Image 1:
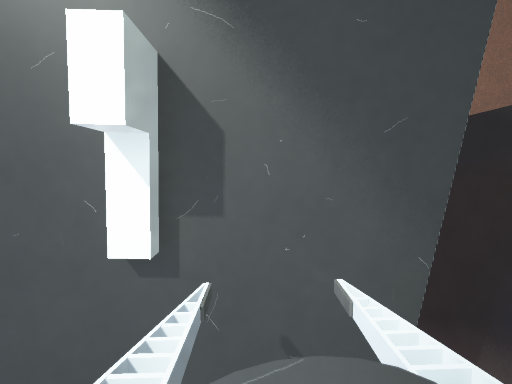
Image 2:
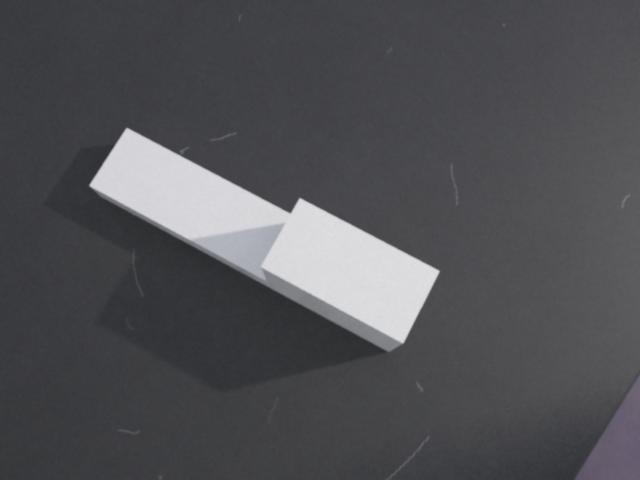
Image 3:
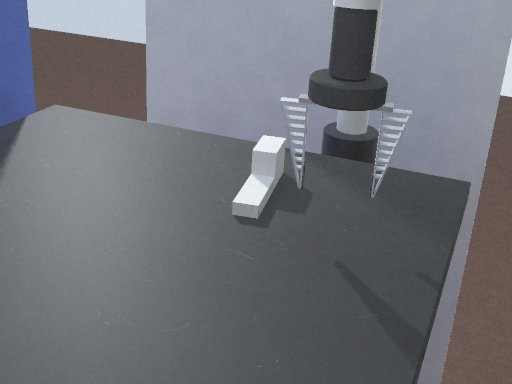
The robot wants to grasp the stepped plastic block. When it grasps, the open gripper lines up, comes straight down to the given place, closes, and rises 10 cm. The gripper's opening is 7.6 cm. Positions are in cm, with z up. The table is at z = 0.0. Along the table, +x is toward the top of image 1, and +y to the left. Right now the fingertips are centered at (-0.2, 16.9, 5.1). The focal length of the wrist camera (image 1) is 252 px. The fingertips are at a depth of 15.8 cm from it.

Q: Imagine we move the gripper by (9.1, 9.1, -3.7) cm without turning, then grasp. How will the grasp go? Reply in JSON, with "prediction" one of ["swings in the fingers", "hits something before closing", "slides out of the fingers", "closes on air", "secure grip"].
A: {"prediction": "secure grip"}

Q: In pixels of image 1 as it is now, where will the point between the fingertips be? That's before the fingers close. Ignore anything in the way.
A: (147, 145)
